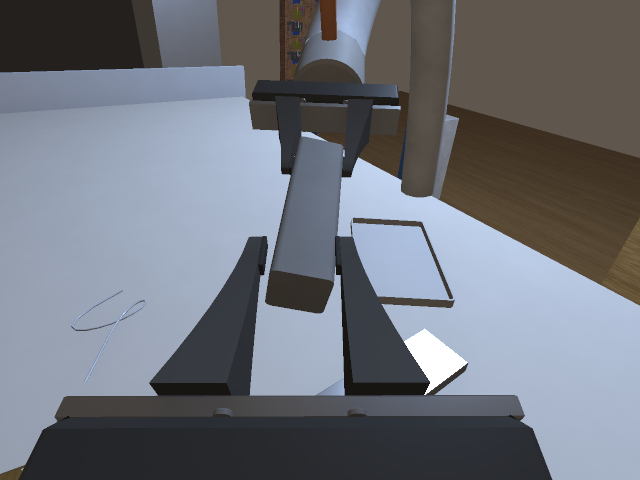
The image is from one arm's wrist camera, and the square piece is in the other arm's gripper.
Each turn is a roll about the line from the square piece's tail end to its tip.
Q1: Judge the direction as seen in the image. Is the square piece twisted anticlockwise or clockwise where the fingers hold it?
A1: clockwise

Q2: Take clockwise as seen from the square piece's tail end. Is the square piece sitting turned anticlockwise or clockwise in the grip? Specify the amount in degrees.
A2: anticlockwise, 11°
